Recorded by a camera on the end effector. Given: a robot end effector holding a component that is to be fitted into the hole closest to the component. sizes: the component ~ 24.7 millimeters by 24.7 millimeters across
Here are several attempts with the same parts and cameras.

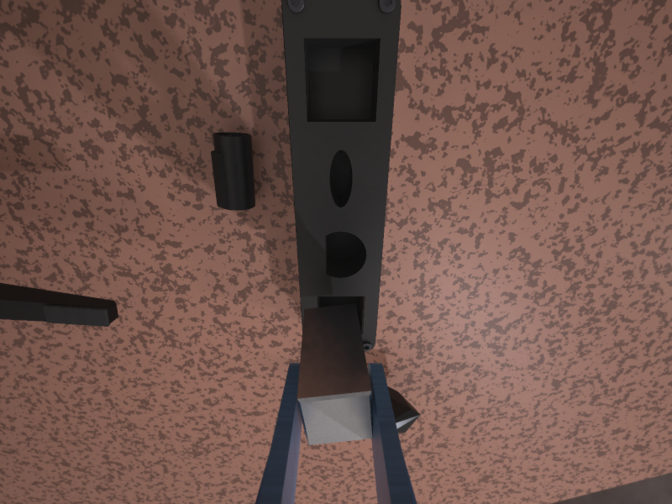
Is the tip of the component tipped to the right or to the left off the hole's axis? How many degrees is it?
Left, 3°
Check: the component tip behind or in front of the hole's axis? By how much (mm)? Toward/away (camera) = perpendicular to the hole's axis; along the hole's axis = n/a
In front, 9.5 mm
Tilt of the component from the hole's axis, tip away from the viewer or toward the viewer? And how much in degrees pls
0°

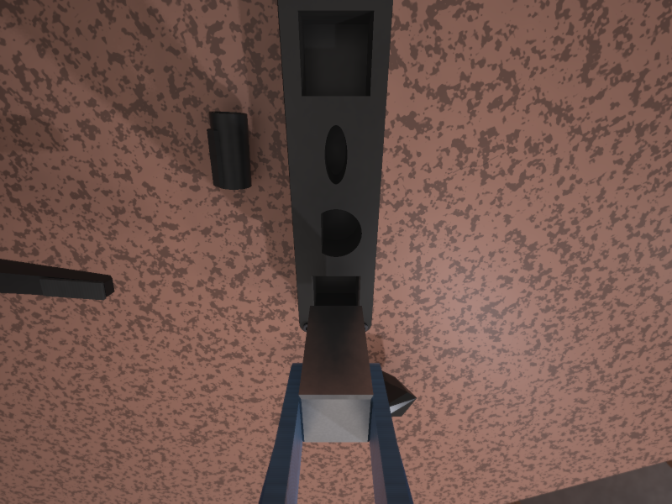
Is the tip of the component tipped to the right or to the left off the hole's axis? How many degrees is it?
0°
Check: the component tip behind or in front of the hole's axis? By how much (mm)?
0.0 mm
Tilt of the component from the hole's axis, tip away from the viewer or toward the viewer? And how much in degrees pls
0°

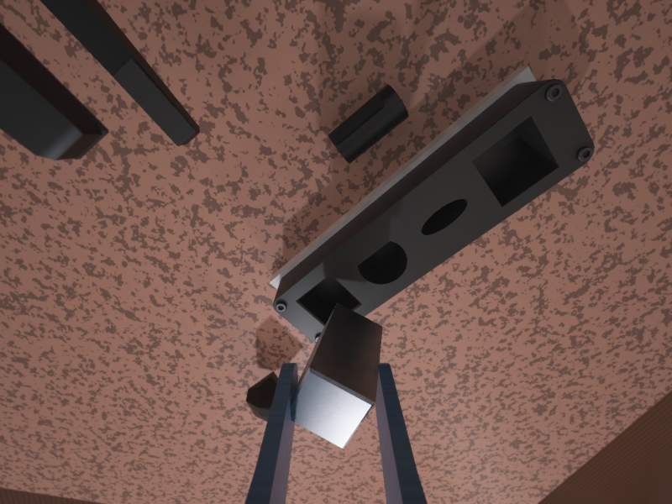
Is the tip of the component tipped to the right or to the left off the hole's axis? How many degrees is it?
Right, 11°
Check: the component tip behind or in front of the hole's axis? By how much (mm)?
Behind, 1.0 mm
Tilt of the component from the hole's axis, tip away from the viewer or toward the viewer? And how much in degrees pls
Away, 10°
